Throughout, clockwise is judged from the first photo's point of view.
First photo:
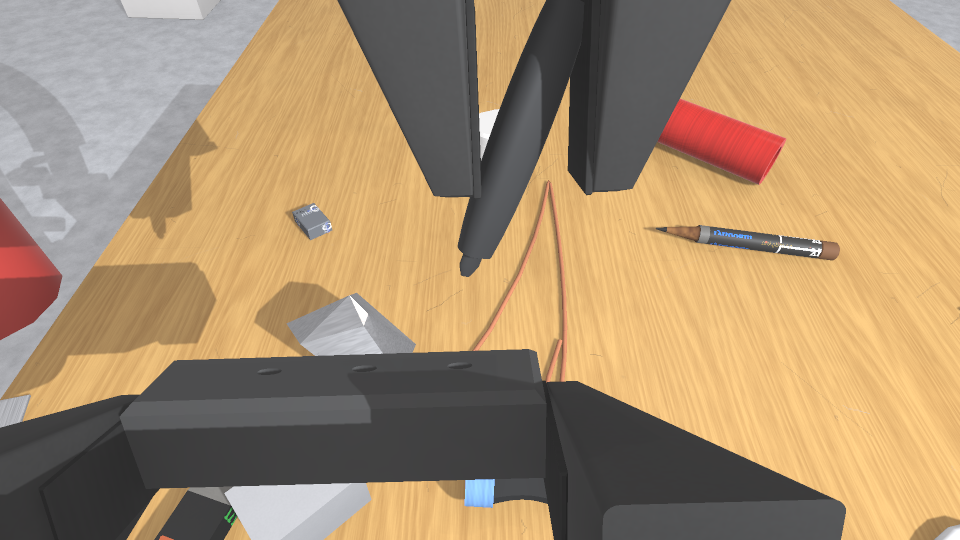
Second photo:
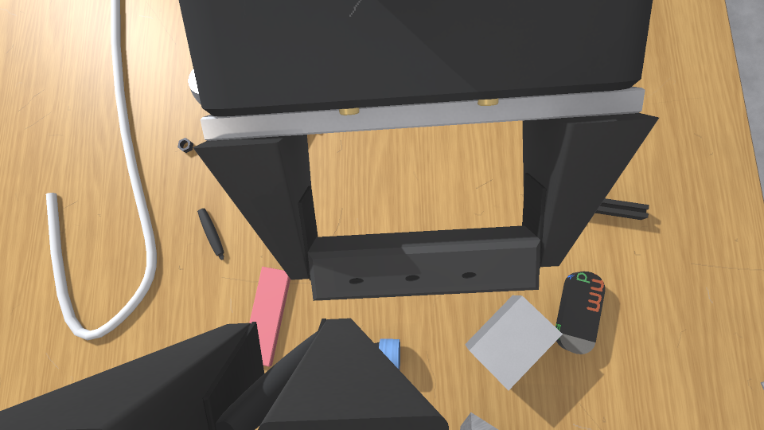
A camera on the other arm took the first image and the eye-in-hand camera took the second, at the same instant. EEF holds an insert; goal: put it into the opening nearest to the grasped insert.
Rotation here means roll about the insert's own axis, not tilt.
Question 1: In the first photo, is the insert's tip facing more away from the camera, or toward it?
away

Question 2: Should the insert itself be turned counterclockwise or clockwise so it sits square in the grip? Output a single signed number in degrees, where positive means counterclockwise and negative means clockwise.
-25
